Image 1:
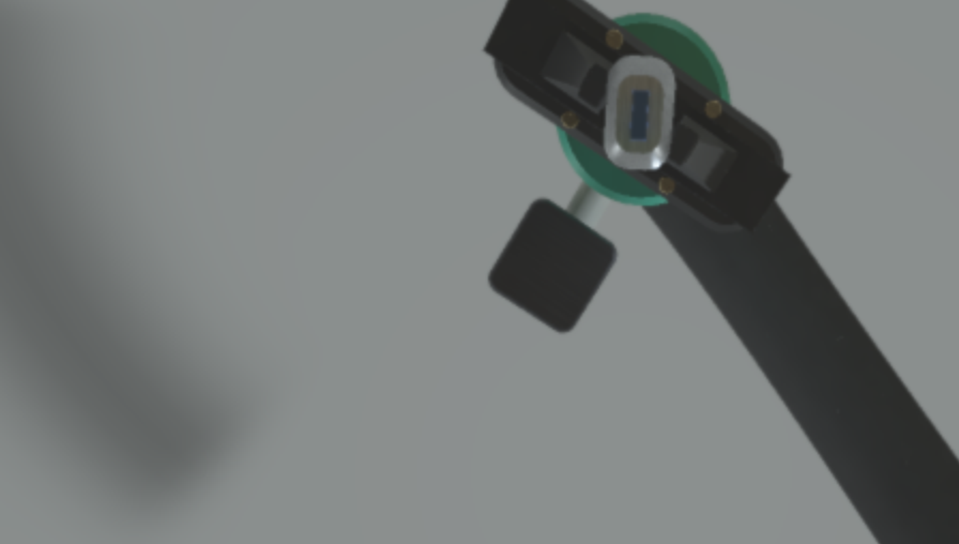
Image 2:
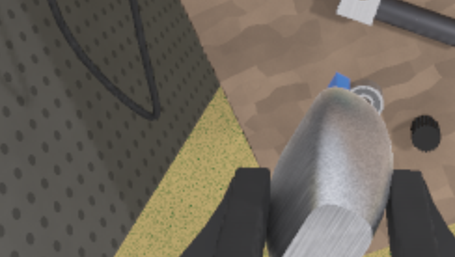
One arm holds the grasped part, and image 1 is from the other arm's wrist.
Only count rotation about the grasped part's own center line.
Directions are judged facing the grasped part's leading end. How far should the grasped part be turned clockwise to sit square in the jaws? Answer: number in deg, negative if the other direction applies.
29
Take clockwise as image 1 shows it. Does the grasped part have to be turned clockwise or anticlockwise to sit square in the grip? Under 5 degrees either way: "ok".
Clockwise
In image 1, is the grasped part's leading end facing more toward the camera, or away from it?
Toward
